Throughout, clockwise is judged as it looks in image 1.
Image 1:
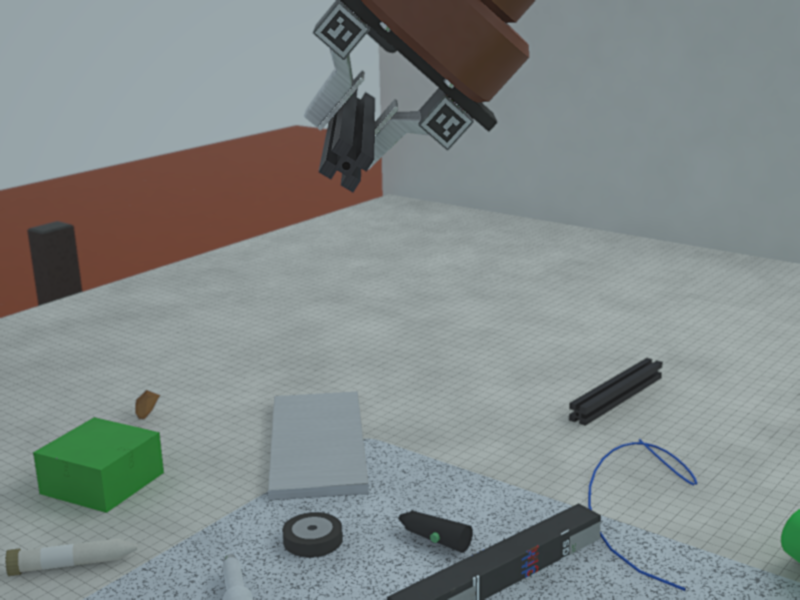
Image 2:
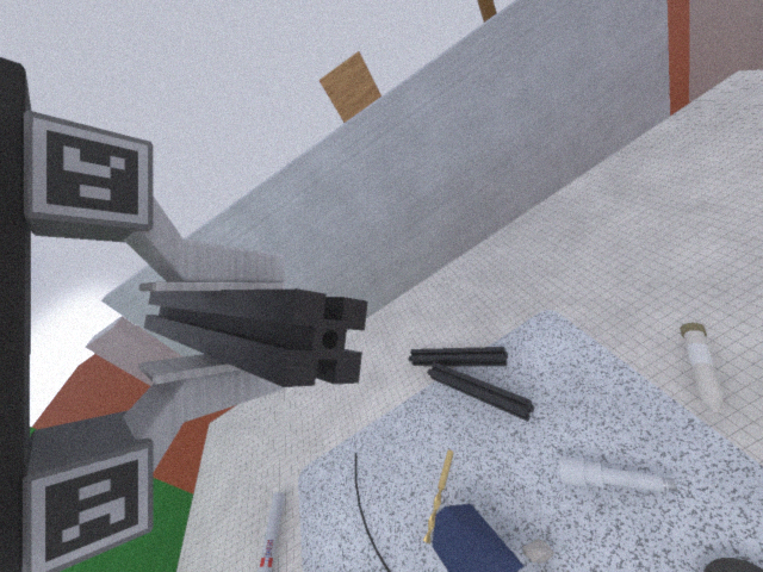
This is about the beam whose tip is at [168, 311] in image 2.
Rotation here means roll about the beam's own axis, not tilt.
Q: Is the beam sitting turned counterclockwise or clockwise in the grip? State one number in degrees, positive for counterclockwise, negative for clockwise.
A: +9
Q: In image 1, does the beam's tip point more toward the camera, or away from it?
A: toward
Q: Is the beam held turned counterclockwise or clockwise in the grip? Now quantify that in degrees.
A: counterclockwise, 9 deg
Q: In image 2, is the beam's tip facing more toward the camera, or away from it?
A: away
